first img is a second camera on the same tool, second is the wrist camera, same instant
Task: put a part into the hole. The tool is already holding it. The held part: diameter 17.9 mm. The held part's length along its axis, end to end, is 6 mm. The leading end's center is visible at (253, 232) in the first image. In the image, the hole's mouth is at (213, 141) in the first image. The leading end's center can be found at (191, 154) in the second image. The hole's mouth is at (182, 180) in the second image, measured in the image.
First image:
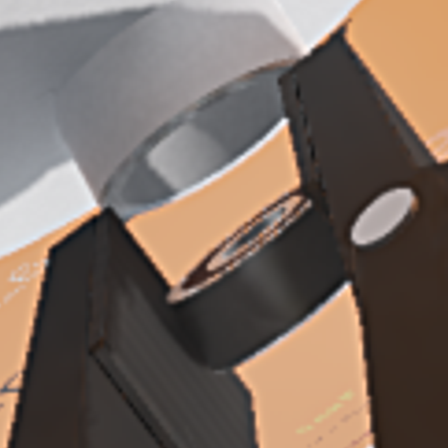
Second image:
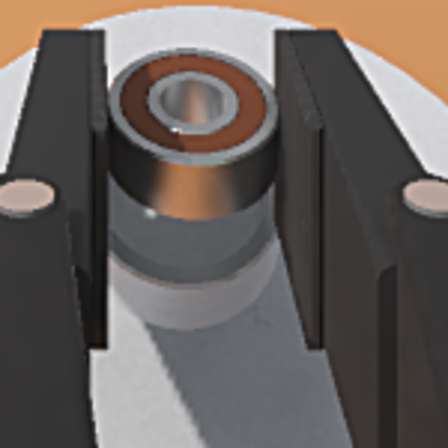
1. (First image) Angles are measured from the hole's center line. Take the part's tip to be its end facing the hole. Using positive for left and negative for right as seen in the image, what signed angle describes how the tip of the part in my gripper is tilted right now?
3°
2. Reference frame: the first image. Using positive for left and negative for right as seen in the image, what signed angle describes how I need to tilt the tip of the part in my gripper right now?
-3°
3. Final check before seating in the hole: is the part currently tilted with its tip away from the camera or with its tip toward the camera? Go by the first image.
It is tilted with its tip 20° toward the camera.
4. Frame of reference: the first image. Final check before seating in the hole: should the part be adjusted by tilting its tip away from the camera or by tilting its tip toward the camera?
It should be adjusted by tilting its tip 20° away from the camera.
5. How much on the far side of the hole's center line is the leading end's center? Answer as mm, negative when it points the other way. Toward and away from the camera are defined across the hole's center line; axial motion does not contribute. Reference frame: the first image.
-1.9
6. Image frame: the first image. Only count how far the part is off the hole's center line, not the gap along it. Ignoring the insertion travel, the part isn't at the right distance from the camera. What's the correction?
Move it farther from the camera.
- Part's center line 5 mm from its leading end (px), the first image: (289, 285)
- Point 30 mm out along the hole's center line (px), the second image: (193, 11)
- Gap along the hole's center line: 8.6 mm
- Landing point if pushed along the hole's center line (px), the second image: (188, 198)
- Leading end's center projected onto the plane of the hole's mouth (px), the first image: (201, 142)
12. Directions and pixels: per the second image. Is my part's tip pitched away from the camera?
No.
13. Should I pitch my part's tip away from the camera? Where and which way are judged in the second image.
Yes.
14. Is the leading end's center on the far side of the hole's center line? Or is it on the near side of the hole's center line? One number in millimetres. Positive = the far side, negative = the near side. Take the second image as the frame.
-2.0
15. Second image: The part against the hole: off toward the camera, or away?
toward the camera
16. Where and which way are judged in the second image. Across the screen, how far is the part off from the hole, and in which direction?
0.8 mm to the right
